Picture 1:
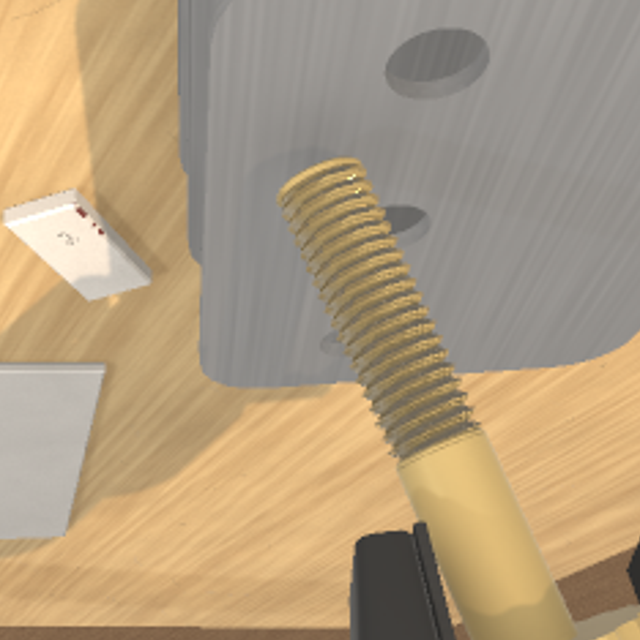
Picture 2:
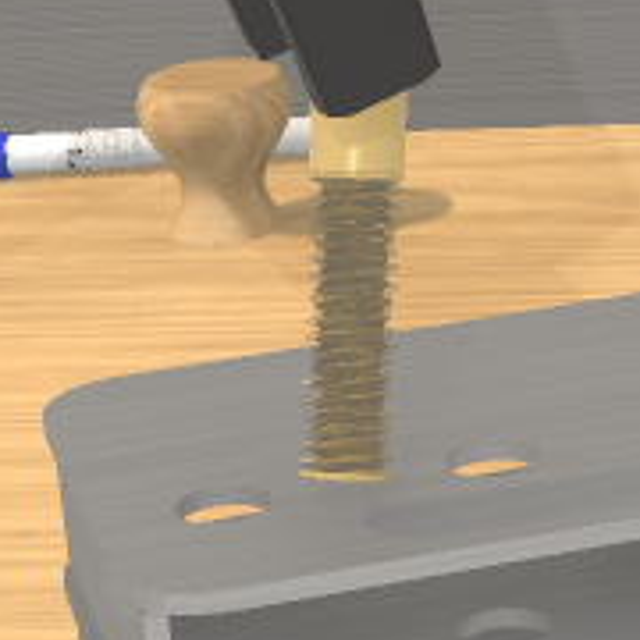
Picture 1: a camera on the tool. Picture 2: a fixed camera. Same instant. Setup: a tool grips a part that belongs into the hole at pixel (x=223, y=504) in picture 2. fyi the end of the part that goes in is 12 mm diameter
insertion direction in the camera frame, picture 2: [0.07, 0.93, 0.37]
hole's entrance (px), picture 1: [437, 65]

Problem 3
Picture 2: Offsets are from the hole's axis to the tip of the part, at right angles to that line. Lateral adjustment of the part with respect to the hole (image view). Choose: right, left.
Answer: Left

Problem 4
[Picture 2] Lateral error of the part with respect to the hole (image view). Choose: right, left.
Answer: Right
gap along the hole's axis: 0.61 cm
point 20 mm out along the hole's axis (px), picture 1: [468, 206]
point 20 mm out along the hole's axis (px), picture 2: [207, 355]
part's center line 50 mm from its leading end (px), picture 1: [485, 551]
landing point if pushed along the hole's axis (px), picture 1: [311, 140]

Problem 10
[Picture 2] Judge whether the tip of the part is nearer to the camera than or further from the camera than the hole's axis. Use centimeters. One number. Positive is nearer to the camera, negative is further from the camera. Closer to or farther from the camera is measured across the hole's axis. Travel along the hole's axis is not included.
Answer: 1.10
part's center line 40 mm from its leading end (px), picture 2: [357, 152]
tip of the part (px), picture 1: [318, 179]
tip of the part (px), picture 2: [346, 479]
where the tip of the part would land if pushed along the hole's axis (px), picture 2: [351, 524]
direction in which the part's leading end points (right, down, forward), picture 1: [-0.39, -0.90, 0.18]

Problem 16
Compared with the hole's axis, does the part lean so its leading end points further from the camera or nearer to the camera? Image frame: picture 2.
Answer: nearer

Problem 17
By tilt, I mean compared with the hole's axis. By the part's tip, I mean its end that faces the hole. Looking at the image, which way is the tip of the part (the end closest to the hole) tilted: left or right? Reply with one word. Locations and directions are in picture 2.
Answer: left

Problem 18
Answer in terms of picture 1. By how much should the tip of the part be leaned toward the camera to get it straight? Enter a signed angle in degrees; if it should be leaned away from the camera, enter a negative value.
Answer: -15°
